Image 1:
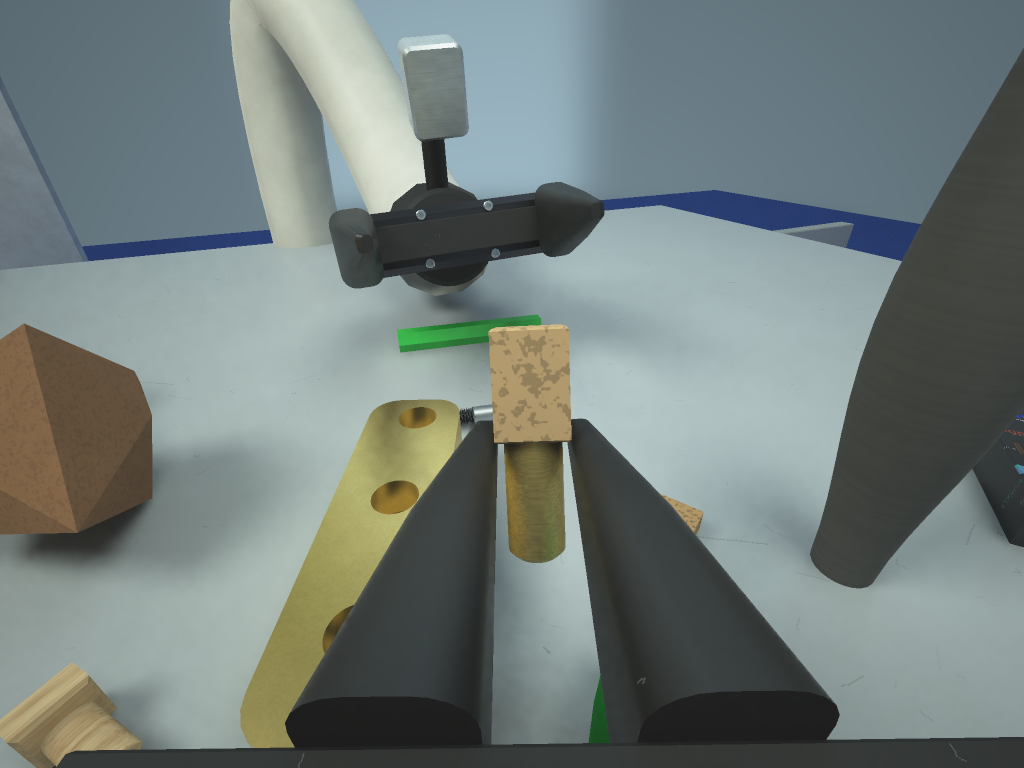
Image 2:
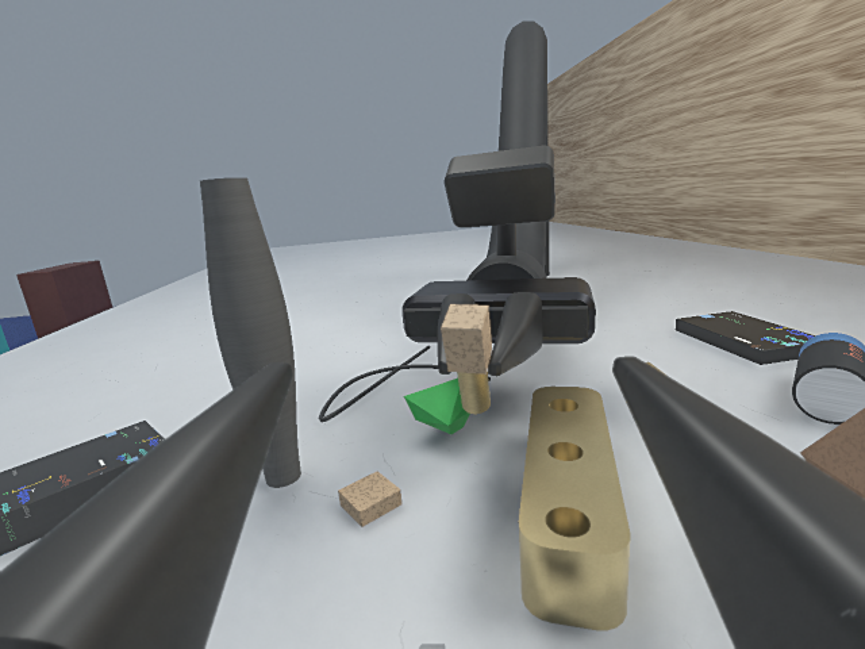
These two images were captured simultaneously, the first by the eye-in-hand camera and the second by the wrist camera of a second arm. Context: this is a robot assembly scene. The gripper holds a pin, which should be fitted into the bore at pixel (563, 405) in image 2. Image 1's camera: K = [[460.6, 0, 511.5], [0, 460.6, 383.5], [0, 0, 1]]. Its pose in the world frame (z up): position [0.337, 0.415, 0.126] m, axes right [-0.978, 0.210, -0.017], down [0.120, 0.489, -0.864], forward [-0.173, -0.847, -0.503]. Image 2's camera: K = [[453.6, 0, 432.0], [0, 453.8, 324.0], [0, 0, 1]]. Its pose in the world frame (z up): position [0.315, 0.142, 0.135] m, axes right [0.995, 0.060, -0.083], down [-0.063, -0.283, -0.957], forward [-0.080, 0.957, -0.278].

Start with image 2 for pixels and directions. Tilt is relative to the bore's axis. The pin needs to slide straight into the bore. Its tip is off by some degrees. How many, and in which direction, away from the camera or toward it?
22 degrees, away from the camera.
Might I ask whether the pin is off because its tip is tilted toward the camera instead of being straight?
No
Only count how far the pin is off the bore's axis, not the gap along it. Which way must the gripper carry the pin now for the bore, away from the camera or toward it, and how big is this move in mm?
Away from the camera, 12.0 mm.
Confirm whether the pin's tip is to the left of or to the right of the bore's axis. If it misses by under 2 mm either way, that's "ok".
Left
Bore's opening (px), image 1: (356, 632)
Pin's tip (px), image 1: (537, 551)
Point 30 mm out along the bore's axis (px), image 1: (326, 536)
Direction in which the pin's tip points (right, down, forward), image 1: [0.04, 0.99, 0.15]
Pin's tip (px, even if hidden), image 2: (476, 405)
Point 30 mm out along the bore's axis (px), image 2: (563, 347)
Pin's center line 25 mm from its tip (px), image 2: (471, 367)
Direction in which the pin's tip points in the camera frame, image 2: [0.15, 0.78, 0.61]
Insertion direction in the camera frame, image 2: [0.08, 0.96, 0.28]
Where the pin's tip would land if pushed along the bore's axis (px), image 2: (477, 416)
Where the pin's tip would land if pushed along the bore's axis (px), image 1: (537, 567)
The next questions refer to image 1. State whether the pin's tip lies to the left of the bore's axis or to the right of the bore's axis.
Right
